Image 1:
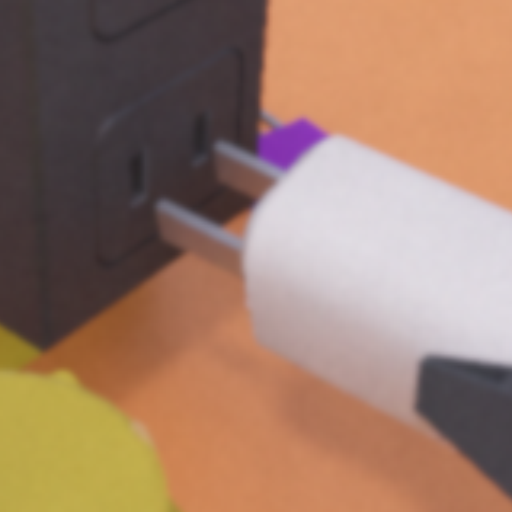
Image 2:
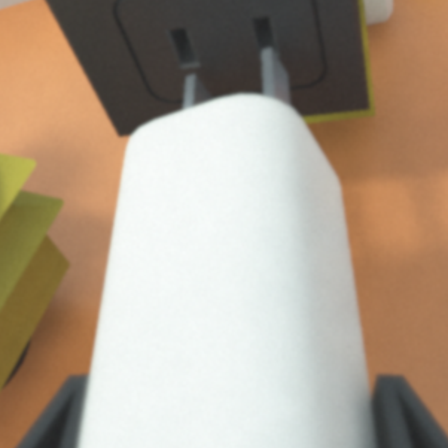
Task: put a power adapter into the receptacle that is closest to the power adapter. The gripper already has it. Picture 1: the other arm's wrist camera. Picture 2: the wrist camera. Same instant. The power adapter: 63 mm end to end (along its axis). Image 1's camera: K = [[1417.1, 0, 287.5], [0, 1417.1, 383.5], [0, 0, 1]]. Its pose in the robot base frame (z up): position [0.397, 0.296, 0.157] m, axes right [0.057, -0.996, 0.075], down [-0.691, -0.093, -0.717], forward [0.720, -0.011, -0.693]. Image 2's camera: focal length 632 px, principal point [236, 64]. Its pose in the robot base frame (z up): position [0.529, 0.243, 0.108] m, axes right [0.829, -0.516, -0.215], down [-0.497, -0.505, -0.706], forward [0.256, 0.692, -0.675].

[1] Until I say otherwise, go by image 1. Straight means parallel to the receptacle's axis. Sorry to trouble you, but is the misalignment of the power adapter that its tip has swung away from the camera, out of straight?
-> No
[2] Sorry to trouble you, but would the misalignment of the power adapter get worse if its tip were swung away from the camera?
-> No
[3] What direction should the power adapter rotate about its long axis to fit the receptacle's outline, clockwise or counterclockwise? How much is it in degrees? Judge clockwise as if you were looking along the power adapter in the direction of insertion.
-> clockwise, 13°
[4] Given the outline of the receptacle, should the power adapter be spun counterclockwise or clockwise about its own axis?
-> clockwise
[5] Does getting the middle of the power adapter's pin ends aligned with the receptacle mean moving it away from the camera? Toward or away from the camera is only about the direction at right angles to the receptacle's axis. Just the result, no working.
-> no
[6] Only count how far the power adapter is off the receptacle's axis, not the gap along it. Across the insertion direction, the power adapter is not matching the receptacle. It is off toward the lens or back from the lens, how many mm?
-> Back from the lens, 4.0 mm.
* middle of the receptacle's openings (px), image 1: [171, 157]
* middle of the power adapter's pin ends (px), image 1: [189, 188]
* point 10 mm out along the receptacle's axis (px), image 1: [228, 188]
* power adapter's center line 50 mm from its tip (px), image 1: [511, 348]
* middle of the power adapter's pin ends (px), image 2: [236, 74]
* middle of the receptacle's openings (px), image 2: [223, 43]
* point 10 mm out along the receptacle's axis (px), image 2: [219, 91]
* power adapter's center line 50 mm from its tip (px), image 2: [237, 438]
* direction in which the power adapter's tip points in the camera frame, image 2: [0.00, -0.69, 0.72]
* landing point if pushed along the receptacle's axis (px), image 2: [237, 63]
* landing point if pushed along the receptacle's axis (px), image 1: [176, 181]
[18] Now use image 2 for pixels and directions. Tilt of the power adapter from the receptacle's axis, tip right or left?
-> left
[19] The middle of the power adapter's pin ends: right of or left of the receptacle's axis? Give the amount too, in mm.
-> right, 2.4 mm
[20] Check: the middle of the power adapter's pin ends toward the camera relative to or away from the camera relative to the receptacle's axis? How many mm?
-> away, 4.1 mm
